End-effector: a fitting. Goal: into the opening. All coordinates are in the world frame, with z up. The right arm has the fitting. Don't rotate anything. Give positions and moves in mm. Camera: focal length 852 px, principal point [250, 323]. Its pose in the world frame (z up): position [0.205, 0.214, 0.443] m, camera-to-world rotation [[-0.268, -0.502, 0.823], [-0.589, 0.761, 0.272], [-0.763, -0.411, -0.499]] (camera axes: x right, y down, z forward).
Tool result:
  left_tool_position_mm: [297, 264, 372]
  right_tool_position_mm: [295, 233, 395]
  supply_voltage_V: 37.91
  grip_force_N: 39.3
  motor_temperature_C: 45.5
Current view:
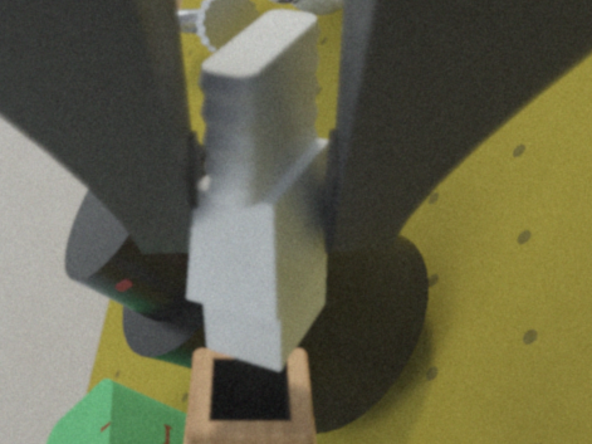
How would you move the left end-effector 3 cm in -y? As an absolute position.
[297, 234, 372]
